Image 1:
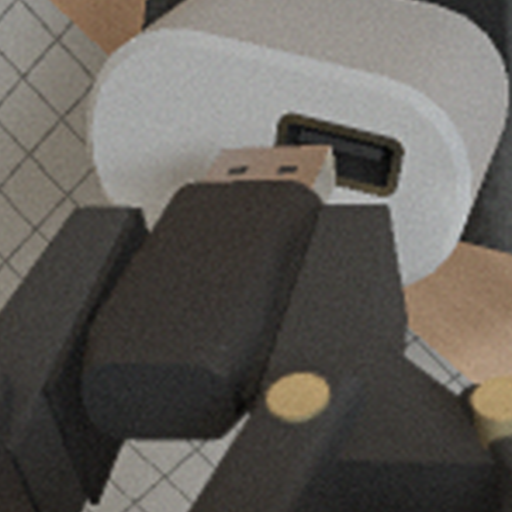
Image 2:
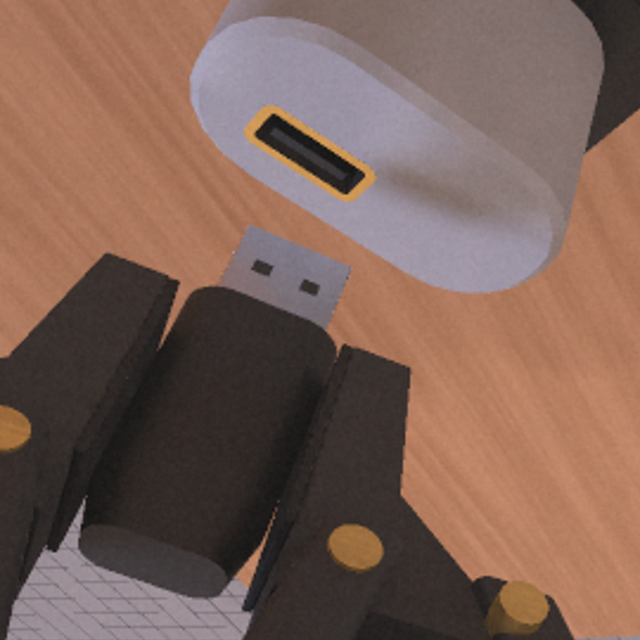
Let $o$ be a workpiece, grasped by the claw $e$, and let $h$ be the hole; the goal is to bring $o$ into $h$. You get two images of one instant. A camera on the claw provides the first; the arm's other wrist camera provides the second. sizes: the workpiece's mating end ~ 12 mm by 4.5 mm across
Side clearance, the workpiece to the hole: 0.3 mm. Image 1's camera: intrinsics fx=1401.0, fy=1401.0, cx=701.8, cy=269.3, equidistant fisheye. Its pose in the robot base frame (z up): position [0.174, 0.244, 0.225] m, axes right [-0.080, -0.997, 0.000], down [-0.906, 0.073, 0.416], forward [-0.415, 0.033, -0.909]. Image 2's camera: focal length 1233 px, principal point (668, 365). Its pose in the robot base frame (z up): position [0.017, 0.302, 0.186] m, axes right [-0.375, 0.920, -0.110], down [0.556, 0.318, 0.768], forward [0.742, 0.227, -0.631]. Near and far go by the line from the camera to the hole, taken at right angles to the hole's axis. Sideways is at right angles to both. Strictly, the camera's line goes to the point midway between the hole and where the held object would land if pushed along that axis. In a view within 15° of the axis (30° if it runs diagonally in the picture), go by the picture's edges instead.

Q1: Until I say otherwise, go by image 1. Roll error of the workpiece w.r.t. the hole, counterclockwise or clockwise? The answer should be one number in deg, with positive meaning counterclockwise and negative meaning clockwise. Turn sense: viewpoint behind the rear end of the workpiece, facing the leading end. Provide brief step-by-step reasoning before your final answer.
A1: Across its leading end, its midline runs from (224, 167) to (334, 164)
Matched to the hole, that would run from (224, 153) to (334, 178)
So it's rolled about 16° counterclockwise
Final answer: +16
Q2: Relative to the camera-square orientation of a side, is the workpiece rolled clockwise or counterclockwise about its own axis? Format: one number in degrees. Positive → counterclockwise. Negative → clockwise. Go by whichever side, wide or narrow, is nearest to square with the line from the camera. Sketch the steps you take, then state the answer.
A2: Across its leading end, its midline runs from (224, 167) to (334, 164)
Square to the camera, that would run from (228, 138) to (329, 193)
So it's rolled about 33° counterclockwise
Final answer: +33
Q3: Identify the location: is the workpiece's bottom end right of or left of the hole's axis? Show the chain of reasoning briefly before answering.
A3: Leading end at (278, 165), hole at (337, 155)
Gap along the axis ≈ 12.3 mm
Pushed straight in, it lands at (309, 126)
Its miss has a component of 25.2 px left
Scale that way ≈ 8.56 px/mm
Offset = 25.2 / 8.56 = 2.9 mm
Final answer: Left
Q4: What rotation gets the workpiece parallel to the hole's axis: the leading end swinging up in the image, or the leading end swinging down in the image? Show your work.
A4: Leading end at (278, 165)
30 mm back along its center line: (198, 320)
If it were straight, that would be at (183, 290)
The difference has a component of 31.5 px down in the image
At about 10.78 px/mm, that's 31.5 / 10.78 = 2.9 mm
Its rear end leans asin(2.9 / 30) = 6° that way, so its leading end points up in the image
Final answer: Down
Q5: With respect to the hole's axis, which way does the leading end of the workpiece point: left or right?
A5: Left
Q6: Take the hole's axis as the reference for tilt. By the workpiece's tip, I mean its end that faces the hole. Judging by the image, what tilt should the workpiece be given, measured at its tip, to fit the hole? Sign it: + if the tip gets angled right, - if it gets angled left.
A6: 2°
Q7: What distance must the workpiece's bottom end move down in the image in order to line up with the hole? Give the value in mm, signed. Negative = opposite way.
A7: +3.4
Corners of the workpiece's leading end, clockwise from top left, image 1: (221, 147), (332, 144), (337, 183), (227, 186)
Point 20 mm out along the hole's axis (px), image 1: (289, 224)
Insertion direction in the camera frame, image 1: [0.00, -0.42, 0.91]
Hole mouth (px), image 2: (310, 154)
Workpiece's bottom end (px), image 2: (296, 257)
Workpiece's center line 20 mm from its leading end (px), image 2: (236, 384)
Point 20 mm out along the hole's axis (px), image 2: (255, 279)
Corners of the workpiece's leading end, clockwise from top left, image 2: (249, 222), (353, 266), (342, 291), (239, 249)
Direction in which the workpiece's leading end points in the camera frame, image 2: [0.09, -0.70, 0.71]
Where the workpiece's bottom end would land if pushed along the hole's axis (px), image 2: (327, 183)
